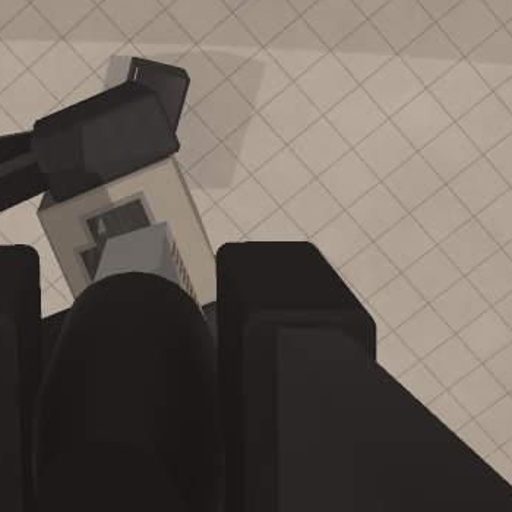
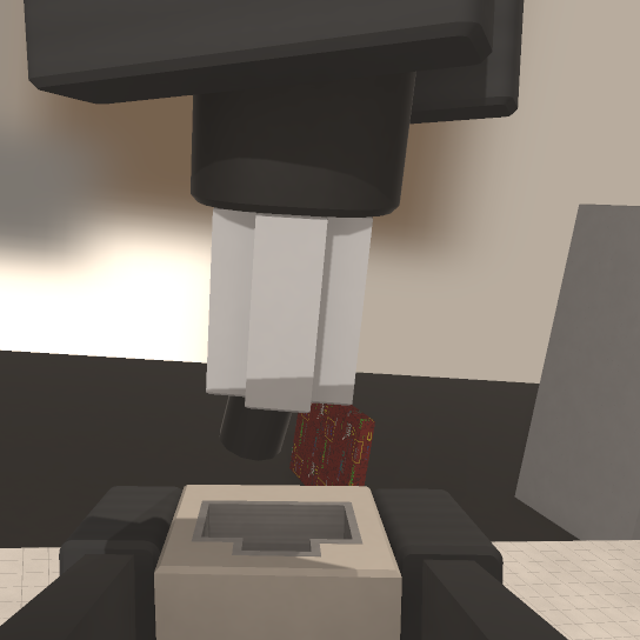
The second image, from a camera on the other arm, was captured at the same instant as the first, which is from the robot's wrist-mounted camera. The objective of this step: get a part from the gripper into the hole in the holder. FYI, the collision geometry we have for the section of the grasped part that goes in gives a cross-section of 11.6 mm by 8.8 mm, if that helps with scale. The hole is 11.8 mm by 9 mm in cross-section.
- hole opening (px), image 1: (132, 255)
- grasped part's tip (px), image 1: (157, 279)
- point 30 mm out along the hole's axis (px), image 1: (137, 359)
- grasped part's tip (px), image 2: (279, 385)
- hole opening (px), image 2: (276, 520)
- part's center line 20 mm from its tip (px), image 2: (298, 136)
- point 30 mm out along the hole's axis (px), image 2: (275, 147)
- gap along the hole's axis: 11.0 mm
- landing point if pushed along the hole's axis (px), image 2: (279, 509)
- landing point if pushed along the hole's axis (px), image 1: (153, 249)

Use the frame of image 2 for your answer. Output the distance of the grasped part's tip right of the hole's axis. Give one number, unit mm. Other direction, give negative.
0.3

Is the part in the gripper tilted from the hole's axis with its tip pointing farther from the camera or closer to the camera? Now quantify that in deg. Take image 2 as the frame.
farther, 9°

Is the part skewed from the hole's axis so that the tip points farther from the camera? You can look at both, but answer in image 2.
yes

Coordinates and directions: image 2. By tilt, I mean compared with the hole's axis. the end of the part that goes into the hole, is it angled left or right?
left

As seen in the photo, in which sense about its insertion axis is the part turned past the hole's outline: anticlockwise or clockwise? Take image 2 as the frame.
clockwise

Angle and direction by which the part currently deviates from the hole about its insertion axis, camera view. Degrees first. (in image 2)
2° clockwise

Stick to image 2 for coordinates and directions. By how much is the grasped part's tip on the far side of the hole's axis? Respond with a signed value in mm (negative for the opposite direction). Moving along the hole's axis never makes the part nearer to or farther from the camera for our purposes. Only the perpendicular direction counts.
2.5

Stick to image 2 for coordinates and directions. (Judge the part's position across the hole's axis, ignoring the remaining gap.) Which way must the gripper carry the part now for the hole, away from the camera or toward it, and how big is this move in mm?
Toward the camera, 2.5 mm.

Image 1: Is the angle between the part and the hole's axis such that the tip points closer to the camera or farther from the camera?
closer

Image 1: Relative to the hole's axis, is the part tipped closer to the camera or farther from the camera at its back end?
farther
